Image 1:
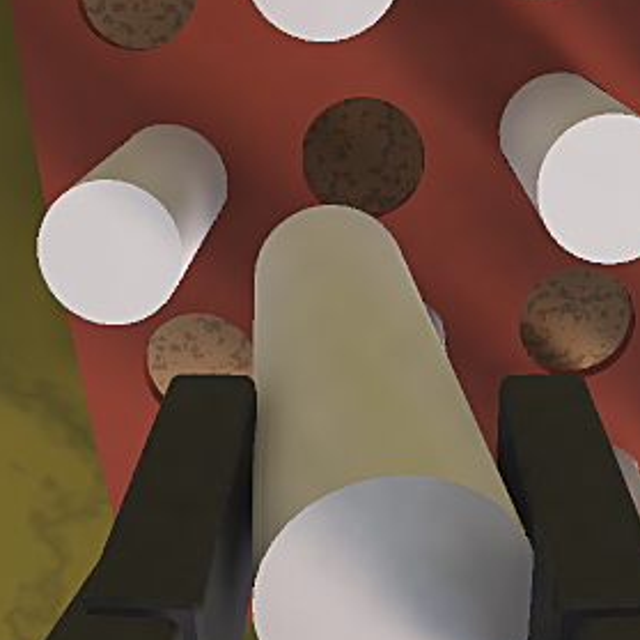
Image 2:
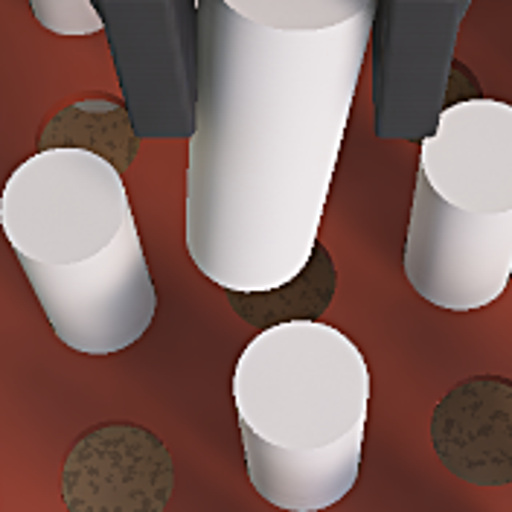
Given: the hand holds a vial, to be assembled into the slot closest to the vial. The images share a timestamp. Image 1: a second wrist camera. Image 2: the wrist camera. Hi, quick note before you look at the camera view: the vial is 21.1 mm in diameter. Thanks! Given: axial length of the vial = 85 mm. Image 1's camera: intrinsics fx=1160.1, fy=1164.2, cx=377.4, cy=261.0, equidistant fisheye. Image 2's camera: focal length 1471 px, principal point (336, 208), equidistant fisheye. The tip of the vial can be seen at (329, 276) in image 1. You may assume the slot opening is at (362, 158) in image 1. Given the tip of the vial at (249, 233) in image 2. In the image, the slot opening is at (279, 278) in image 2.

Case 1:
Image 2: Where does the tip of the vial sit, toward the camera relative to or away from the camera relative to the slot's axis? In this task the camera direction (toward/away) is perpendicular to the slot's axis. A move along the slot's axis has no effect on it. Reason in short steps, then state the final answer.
Leading end at (249, 233), slot at (279, 278)
Gap along the axis ≈ 44.6 mm
Pushed straight in, it lands at (258, 320)
Its miss has a component of 39.7 px toward the camera
Scale that way ≈ 4.87 px/mm
Offset = 39.7 / 4.87 = 8.2 mm
Answer: toward
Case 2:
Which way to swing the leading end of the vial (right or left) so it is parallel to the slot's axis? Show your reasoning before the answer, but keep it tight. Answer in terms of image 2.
Leading end at (249, 233)
50 mm back along its center line: (271, 93)
If it were straight, that would be at (235, 92)
The difference has a component of 36.2 px right
At about 7.5 px/mm, that's 36.2 / 7.5 = 4.8 mm
Its rear end leans asin(4.8 / 50) = 6° that way, so its leading end points left
Answer: right
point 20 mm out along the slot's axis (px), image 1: (361, 181)
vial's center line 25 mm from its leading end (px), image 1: (341, 334)
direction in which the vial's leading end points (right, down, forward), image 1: [-0.10, -0.27, 0.96]
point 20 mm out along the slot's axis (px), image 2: (277, 240)
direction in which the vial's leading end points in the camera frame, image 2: [-0.11, 0.39, 0.91]
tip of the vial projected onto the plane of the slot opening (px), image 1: (339, 206)
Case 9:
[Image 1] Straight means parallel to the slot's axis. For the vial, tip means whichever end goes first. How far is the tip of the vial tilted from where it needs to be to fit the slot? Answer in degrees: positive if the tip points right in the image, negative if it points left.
-6°
